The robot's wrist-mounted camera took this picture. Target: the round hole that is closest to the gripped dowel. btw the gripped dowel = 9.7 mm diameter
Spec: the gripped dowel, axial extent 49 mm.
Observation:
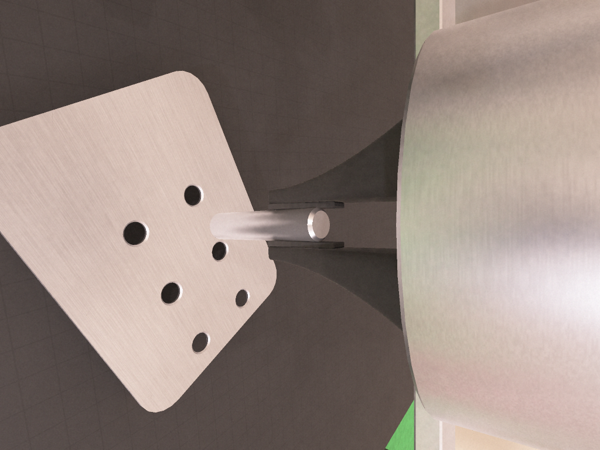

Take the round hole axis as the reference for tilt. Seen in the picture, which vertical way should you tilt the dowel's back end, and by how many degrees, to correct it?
Down, 3°

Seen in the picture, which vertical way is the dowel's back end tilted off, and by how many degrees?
Up, 3°

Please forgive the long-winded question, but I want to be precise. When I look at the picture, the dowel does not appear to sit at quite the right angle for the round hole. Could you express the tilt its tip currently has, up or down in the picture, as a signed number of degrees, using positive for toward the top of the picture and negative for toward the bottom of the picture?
-3°

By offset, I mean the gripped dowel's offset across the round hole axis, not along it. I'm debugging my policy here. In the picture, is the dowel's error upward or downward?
Upward

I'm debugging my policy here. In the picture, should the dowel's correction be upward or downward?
Downward

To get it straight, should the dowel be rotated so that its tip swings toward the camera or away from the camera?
Toward the camera

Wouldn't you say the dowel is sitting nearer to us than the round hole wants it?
No
